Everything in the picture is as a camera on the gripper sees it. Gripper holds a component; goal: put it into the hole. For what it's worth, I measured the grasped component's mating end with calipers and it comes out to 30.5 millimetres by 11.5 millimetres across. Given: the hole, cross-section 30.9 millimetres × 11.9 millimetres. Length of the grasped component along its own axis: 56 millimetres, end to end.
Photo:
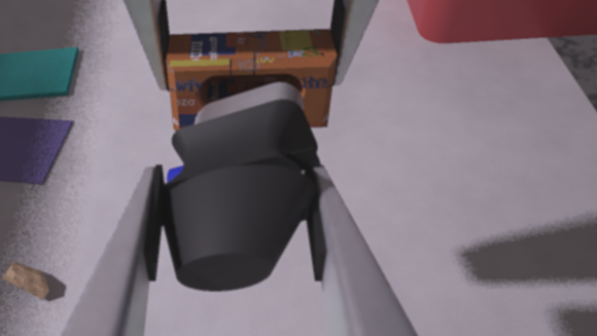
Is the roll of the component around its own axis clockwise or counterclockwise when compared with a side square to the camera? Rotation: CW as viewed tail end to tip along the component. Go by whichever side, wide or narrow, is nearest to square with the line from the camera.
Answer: Counterclockwise
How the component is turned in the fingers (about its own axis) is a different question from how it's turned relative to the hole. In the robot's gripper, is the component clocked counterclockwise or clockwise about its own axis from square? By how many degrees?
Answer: Counterclockwise, 23°
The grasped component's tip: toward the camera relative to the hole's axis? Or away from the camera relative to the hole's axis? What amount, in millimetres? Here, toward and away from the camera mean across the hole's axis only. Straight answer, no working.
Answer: Toward, 5.2 mm
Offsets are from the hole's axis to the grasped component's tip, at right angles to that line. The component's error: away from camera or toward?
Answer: Toward the camera.
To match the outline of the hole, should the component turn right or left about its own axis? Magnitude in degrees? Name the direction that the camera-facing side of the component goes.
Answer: Right, 23°
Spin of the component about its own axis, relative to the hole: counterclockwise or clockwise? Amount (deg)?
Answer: Counterclockwise, 23°
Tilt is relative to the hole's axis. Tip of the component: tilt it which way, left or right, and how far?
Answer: 7° to the left
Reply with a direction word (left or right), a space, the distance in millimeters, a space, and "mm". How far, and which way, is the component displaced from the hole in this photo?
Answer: left 0.8 mm
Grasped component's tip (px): [248, 109]
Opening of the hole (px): [250, 93]
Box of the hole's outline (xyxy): [199, 75, 302, 110]
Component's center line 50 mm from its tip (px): [226, 249]
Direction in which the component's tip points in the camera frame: [0.17, -0.70, 0.70]
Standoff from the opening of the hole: 15.7 mm
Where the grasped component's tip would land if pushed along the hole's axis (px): [247, 78]
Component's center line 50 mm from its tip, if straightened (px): [255, 247]
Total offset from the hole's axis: 5.3 mm
